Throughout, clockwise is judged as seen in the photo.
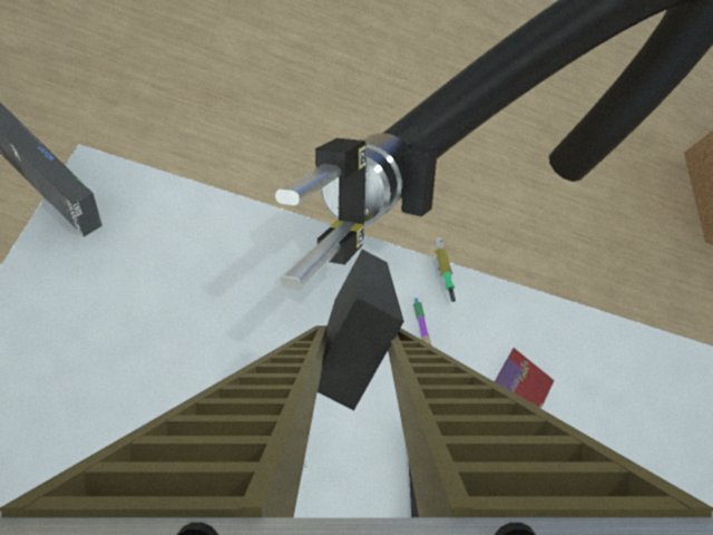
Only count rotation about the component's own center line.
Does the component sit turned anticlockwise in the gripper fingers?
no
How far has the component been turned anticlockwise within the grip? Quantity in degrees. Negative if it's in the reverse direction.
-27.9
